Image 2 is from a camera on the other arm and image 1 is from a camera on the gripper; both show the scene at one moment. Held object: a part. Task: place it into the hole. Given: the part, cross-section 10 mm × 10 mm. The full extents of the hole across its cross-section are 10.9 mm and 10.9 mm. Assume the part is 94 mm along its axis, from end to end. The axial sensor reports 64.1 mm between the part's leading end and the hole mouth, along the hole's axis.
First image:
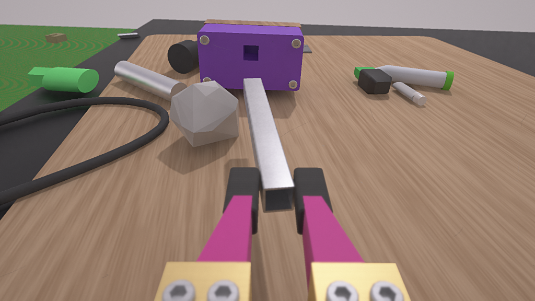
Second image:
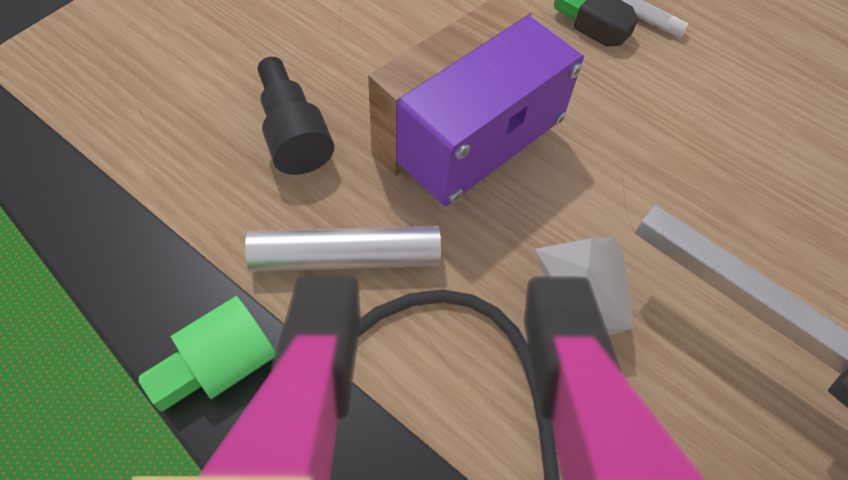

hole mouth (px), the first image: [250, 53]
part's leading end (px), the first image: [252, 86]
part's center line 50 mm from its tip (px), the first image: [262, 130]
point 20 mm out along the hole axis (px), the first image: [249, 60]
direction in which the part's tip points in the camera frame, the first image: [-0.13, -0.54, 0.83]
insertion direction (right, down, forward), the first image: [0.00, -0.52, 0.85]
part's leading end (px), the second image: [644, 219]
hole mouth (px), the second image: [516, 120]
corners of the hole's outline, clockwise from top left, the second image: [509, 118], [528, 105], [523, 122], [505, 135]
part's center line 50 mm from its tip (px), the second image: [764, 299]
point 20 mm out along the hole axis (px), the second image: [552, 150]
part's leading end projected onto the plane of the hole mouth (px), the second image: [522, 118]
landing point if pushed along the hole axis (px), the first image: [256, 55]
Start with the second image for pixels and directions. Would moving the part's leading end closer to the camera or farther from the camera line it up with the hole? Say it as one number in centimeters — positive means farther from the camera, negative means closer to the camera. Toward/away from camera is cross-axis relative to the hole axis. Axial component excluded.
-0.37
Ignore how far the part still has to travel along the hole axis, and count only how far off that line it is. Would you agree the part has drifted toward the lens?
No
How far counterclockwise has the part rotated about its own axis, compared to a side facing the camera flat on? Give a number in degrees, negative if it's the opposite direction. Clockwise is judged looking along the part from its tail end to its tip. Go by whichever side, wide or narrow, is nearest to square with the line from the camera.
-35
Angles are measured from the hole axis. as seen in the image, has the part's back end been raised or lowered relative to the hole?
it's been raised.
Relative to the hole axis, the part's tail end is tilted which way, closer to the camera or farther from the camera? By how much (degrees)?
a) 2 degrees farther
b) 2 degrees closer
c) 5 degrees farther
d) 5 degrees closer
c
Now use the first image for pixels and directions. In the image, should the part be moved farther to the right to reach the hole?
No
